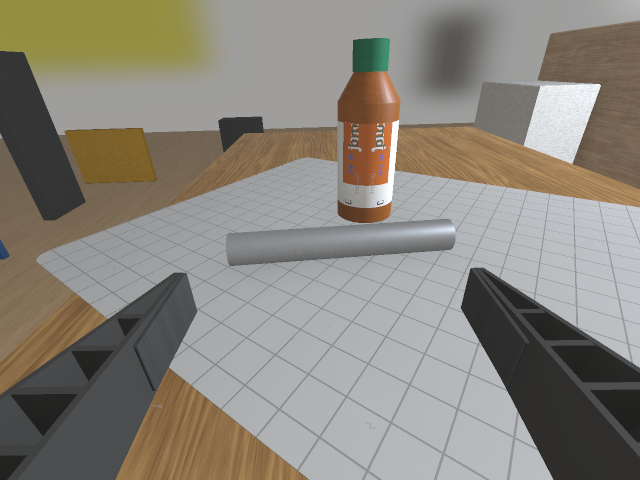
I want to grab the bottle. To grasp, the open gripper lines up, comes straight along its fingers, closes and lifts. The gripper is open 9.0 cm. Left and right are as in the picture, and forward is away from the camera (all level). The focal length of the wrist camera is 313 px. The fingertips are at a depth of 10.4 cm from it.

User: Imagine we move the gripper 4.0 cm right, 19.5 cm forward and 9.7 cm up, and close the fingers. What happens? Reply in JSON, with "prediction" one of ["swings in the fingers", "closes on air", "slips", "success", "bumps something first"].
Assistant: {"prediction": "closes on air"}
